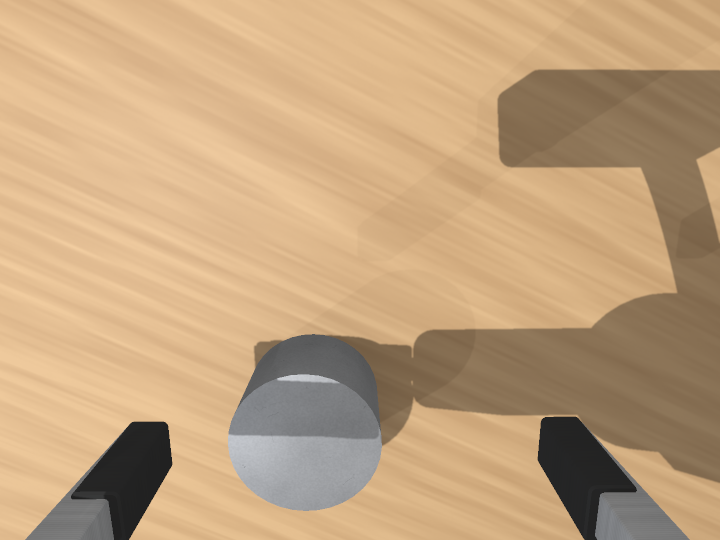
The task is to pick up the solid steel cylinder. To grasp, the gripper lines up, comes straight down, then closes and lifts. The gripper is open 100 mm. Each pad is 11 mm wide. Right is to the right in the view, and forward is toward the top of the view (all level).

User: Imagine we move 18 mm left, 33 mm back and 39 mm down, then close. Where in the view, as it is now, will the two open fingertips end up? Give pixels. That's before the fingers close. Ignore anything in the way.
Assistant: (168, 460) and (442, 457)

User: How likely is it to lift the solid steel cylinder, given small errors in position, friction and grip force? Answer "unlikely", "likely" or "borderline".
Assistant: borderline

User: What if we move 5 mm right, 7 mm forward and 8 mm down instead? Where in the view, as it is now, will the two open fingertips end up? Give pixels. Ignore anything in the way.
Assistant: (195, 407) and (546, 402)

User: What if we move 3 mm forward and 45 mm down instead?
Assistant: (216, 364) and (493, 361)

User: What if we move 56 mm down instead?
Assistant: (224, 358) and (485, 355)

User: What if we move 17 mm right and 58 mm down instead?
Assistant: (270, 356) and (528, 354)

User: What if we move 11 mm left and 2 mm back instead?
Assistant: (132, 451) and (499, 447)
